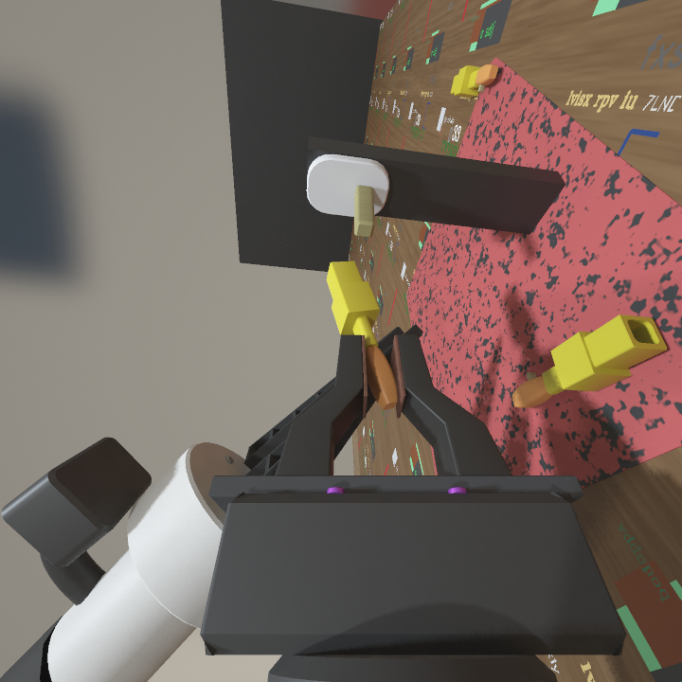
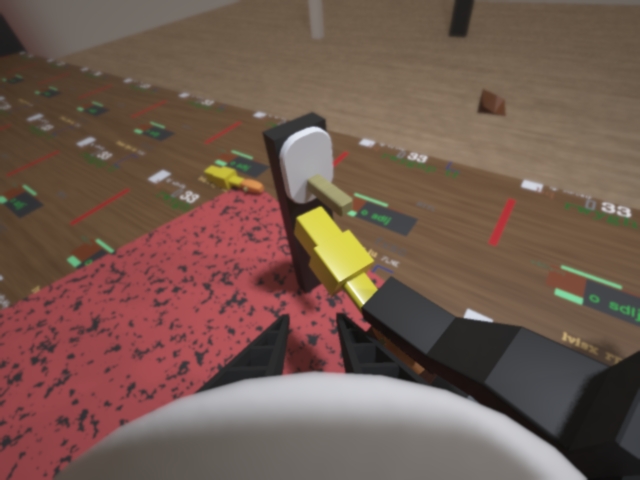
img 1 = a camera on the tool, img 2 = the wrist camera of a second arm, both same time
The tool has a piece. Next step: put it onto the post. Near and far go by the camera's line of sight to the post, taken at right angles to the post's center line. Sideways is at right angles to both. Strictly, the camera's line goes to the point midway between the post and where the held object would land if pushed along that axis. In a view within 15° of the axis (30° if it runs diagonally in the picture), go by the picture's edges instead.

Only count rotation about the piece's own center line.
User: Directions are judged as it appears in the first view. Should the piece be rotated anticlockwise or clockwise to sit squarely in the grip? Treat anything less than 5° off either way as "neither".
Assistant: Anticlockwise

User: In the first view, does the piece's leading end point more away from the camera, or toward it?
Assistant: Away

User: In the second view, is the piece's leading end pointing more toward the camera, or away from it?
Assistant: Away
